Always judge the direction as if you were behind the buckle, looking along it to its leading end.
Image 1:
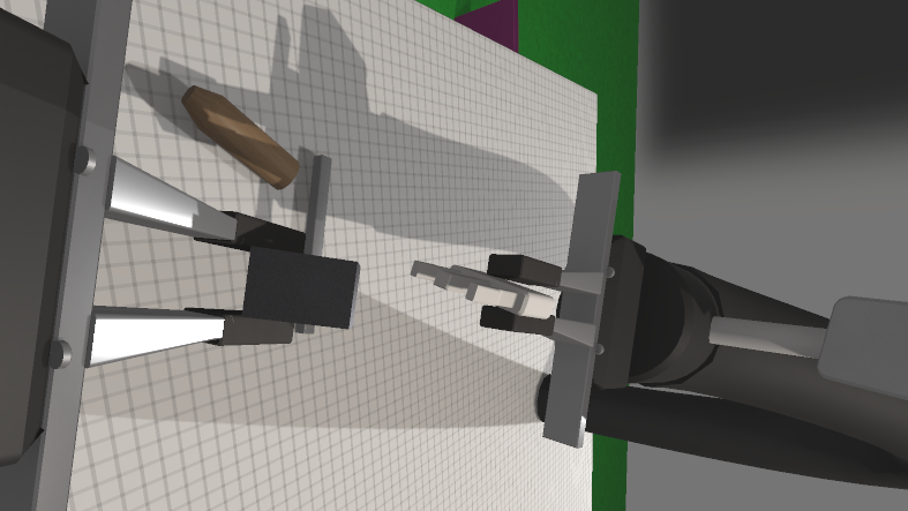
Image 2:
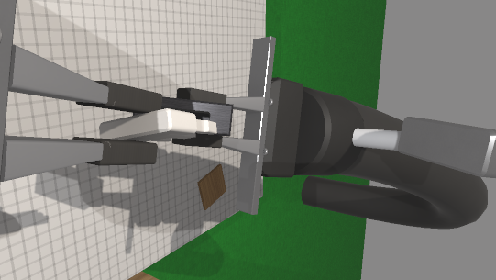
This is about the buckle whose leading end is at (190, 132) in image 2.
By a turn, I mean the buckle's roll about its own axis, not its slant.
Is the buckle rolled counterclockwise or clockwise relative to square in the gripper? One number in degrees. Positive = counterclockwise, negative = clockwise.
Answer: 13.2
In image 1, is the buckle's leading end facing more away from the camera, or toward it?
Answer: toward
